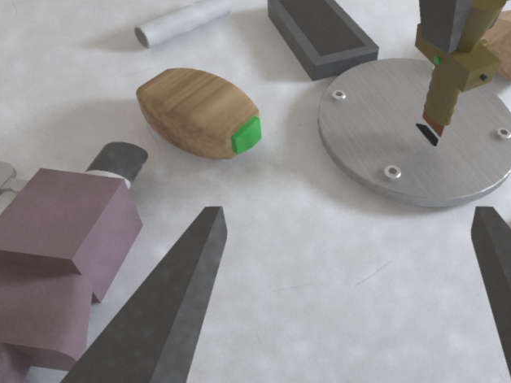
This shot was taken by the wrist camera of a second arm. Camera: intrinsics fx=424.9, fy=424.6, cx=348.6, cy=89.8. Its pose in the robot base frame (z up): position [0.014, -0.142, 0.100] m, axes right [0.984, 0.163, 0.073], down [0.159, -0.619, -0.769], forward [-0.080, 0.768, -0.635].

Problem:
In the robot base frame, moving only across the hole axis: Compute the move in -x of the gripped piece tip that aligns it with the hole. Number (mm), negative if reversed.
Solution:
0.9
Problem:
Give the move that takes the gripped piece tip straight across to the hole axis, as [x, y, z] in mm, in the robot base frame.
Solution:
[-0.9, 2.6, 0.0]
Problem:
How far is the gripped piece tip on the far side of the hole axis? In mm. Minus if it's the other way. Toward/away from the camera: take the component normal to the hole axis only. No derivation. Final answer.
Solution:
-2.4
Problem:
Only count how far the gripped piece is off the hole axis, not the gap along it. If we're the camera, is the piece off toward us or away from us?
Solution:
toward us
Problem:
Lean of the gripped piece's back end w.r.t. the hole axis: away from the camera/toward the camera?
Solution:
toward
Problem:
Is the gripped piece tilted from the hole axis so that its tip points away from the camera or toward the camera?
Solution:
away
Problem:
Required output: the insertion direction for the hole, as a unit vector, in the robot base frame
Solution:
[0.00, 0.00, -1.00]
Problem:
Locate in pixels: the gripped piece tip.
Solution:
(433, 126)
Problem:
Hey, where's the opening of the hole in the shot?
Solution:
(428, 133)
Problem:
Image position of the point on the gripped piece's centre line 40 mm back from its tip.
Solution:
(454, 52)
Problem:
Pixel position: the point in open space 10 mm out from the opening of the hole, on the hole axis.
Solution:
(432, 117)
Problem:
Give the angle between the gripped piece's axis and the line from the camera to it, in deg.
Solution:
43°
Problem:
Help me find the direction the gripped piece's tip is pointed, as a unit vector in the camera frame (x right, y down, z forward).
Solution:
[-0.05, 0.72, 0.69]
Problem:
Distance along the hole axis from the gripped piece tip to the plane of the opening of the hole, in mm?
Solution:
7.3 mm
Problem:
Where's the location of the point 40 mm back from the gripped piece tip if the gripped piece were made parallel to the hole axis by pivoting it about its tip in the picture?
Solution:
(455, 47)
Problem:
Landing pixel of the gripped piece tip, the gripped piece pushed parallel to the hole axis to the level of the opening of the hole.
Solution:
(430, 138)
